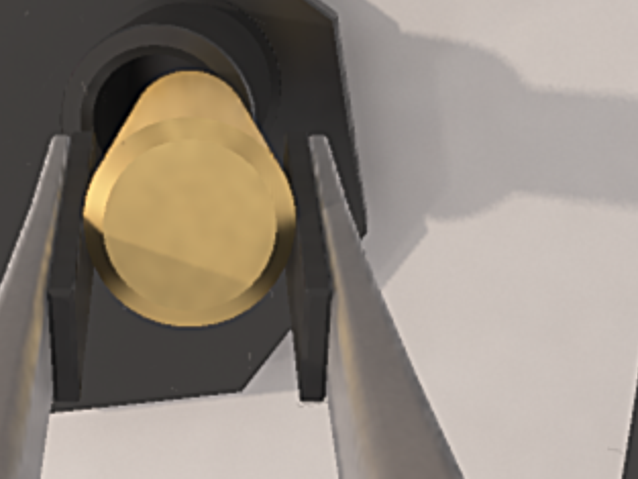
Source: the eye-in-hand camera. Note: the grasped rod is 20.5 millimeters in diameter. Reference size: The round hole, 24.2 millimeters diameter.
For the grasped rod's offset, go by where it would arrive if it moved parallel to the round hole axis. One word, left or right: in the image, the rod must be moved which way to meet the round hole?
left
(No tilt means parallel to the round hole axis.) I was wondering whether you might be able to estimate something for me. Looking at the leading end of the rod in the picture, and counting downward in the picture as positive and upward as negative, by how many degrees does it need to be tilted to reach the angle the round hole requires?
-6°
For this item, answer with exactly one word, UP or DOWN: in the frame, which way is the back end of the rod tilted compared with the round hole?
UP
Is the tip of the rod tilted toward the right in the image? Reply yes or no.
no
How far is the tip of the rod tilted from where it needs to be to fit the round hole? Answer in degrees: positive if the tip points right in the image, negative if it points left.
-7°
